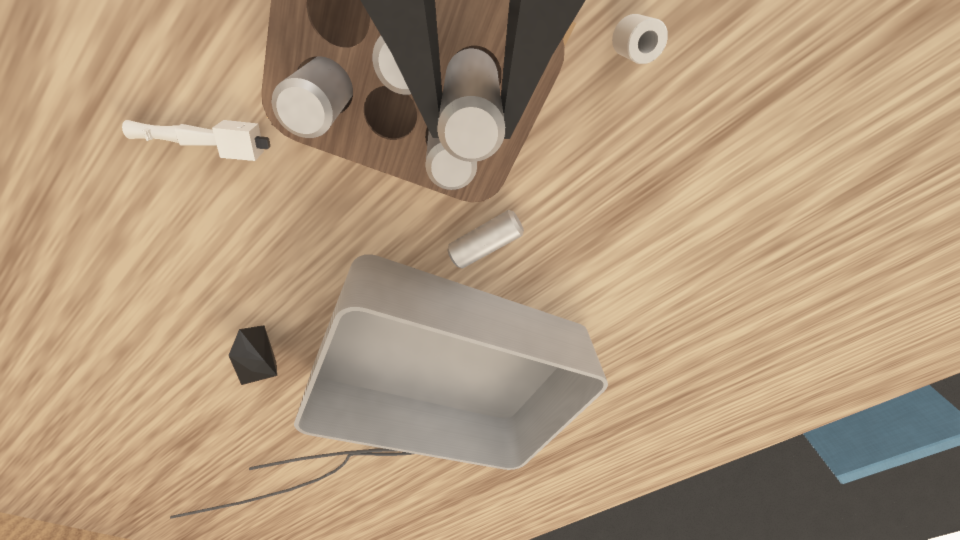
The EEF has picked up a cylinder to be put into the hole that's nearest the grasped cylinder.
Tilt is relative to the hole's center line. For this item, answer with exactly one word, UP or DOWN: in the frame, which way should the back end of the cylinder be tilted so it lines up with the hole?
UP

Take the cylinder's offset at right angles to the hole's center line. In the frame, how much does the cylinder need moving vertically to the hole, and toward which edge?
2.0 mm, toward the bottom edge

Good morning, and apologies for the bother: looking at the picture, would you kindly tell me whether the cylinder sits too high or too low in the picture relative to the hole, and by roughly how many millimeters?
Too high, by 2.0 mm

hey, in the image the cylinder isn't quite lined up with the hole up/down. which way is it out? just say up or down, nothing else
up

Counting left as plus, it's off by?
1.3 mm

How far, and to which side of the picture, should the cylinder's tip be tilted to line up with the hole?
3° to the left
